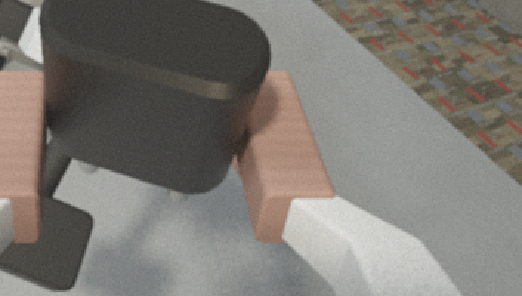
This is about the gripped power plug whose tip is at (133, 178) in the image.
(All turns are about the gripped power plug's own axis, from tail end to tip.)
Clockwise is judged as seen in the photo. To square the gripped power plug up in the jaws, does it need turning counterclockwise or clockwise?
Counterclockwise
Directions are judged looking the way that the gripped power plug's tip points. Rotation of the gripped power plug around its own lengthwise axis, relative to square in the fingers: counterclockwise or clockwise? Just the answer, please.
Clockwise
